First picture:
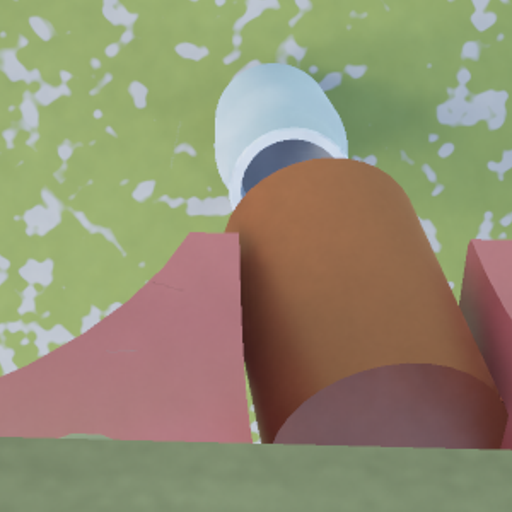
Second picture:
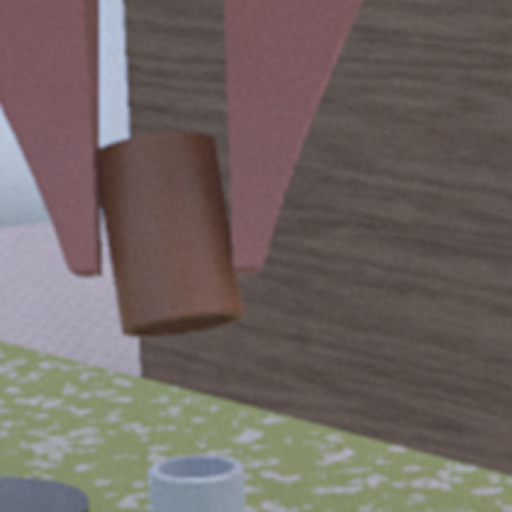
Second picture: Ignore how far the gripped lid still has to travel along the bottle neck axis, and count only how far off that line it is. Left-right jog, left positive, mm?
-1.1 mm
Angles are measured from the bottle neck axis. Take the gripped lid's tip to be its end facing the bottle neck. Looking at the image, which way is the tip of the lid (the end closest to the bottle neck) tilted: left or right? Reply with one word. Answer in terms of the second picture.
right
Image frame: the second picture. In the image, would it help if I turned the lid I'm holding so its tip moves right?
No
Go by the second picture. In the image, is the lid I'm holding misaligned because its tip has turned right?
Yes
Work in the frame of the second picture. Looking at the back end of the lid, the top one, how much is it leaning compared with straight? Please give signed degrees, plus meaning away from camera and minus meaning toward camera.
+21°
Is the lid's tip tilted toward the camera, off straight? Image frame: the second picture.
Yes.
